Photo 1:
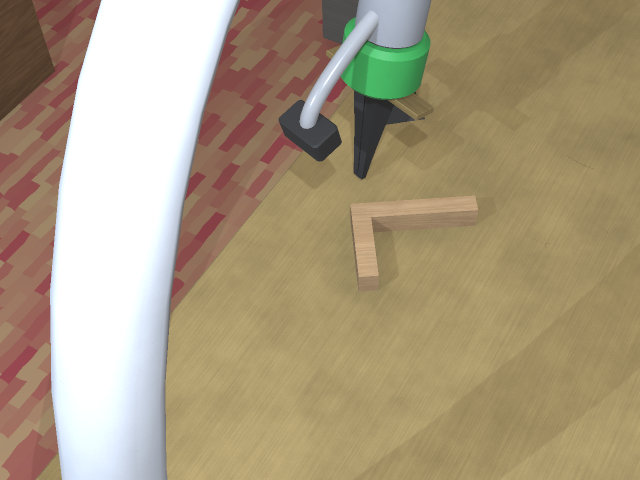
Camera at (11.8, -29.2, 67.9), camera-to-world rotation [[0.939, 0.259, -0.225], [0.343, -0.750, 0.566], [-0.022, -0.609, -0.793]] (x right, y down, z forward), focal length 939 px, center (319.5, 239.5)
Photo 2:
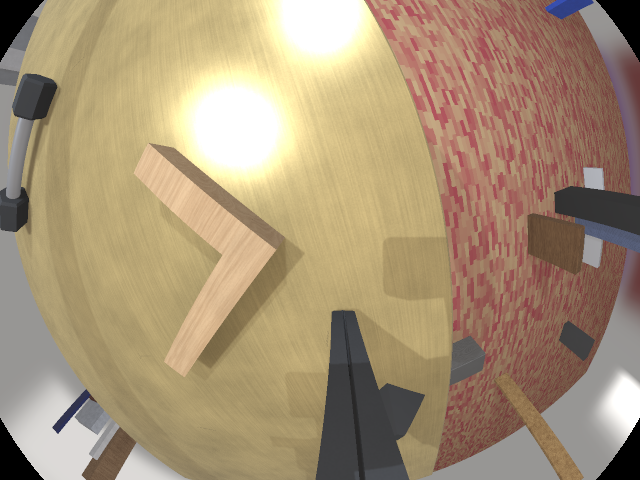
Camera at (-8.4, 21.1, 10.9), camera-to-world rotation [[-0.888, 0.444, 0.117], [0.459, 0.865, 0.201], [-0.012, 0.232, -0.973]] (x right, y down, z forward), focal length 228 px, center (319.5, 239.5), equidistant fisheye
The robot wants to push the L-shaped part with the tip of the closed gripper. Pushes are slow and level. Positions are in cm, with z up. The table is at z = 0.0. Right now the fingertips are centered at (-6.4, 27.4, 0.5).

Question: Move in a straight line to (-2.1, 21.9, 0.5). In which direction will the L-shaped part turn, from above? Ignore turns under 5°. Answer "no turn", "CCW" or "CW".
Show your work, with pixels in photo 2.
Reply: The push goes from (342, 312) to (221, 261).
In photo 2, it goes mostly left.
The center of mass is at (202, 273). Projected to the push's height, it's at (208, 268).
The push's line passes above the center of mass.
Pushing left, above the center of mass, turns it counterclockwise.
Answer: CCW
